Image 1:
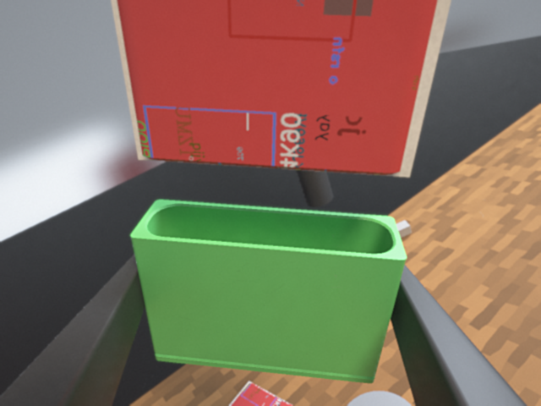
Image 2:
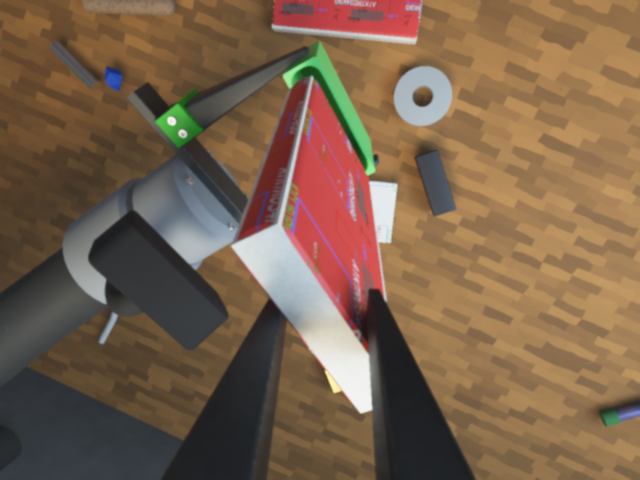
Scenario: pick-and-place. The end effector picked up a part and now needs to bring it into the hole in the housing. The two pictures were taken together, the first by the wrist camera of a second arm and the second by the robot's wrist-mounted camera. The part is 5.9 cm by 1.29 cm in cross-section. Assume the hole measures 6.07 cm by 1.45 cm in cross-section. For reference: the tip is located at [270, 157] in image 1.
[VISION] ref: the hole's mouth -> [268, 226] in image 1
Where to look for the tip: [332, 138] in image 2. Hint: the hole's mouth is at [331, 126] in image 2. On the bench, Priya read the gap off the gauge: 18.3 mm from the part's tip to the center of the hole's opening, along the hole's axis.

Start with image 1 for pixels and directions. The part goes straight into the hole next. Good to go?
Yes. It's lined up and straight, so slide it straight in.

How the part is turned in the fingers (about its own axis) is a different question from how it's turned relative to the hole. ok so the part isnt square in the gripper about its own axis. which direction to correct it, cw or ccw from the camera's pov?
cw

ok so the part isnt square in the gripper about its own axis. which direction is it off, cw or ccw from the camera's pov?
ccw

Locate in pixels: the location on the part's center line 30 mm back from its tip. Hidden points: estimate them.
[273, 7]

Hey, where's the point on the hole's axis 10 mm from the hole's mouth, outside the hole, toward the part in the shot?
[269, 191]

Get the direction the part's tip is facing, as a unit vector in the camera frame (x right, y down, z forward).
[-0.02, 0.86, 0.51]

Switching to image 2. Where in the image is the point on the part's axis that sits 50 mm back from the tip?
[330, 186]

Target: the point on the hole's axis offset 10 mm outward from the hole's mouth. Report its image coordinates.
[331, 132]

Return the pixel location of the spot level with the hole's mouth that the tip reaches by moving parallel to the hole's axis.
[332, 125]

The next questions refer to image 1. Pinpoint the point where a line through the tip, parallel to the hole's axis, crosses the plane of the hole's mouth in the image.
[268, 225]

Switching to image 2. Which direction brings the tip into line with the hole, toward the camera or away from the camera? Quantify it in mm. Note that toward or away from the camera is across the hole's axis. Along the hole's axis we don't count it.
away, 0.3 mm

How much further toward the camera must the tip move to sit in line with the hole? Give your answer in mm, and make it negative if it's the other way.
-0.3
